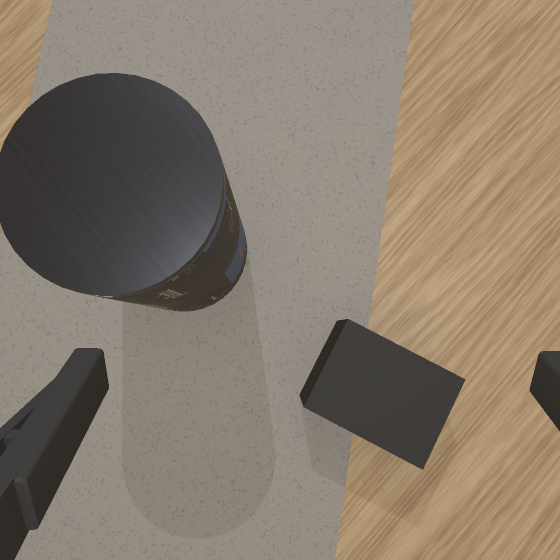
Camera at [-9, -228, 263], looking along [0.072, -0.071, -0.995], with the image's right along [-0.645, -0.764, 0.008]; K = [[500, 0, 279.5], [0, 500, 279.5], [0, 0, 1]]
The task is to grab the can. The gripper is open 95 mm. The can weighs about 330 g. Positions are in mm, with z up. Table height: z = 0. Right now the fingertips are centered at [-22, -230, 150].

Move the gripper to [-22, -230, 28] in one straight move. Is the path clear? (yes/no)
no
